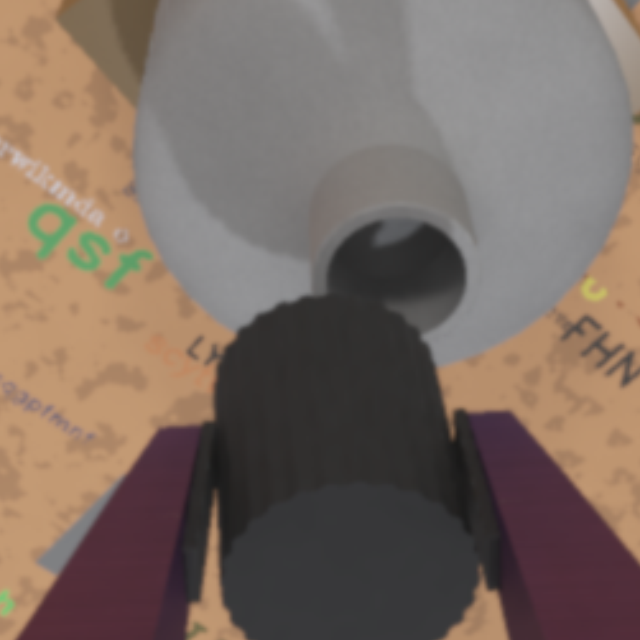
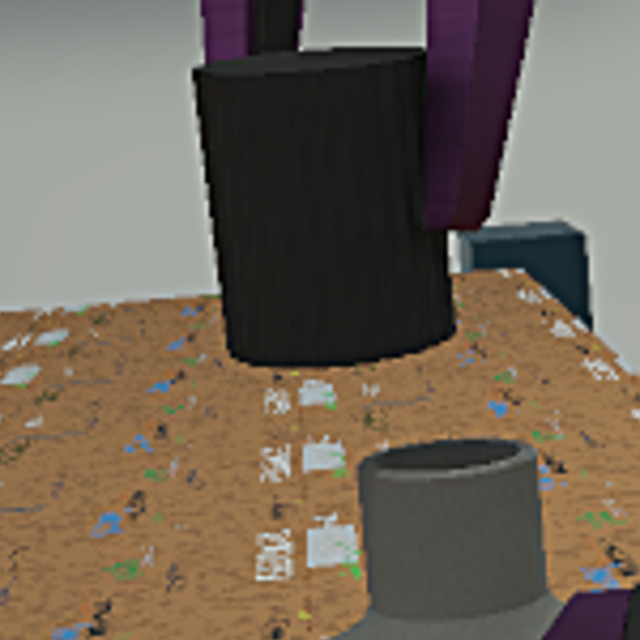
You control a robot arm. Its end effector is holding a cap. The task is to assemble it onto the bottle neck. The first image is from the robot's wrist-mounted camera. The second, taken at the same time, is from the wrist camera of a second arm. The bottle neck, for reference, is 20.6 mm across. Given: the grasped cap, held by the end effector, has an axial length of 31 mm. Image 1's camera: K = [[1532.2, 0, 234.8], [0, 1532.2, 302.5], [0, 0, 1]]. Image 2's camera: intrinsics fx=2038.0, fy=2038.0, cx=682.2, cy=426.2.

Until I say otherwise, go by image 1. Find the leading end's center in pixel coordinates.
[324, 385]

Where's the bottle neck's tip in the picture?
[396, 280]

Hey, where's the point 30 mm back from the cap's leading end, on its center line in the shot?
[349, 571]

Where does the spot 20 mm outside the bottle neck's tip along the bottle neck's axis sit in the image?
[408, 371]

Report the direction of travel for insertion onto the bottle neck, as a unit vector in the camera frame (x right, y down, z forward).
[0.03, -0.51, 0.86]

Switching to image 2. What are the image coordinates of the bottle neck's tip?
[446, 455]

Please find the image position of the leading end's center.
[342, 340]

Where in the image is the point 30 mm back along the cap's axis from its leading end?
[312, 72]

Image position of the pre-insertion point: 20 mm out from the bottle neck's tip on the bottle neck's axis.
[431, 280]

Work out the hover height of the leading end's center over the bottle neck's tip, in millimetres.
13.8 mm

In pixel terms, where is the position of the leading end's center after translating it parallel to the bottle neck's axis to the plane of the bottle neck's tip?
[354, 460]

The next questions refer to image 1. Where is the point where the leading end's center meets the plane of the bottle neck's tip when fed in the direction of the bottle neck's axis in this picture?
[322, 323]

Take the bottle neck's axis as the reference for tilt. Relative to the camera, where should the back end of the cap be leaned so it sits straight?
Toward the camera

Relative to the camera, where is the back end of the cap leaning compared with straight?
Away from the camera

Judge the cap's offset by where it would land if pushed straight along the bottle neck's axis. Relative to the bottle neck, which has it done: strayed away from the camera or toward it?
away

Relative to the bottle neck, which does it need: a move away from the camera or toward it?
toward

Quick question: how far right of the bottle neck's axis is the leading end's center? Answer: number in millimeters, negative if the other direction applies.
-9.4

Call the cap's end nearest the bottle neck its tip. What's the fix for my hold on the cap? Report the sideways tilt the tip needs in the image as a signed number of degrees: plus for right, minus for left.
3°

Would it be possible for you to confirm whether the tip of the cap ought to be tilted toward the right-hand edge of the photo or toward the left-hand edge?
It ought to be tilted toward the right-hand edge.
